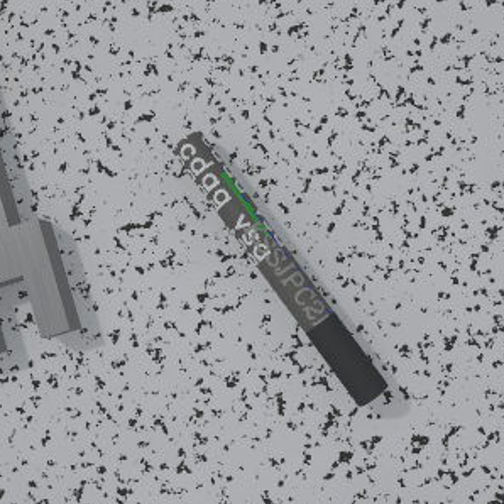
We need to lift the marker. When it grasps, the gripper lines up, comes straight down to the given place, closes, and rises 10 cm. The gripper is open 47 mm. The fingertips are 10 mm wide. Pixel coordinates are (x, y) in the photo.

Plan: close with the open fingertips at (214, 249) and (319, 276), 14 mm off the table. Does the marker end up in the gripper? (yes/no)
no
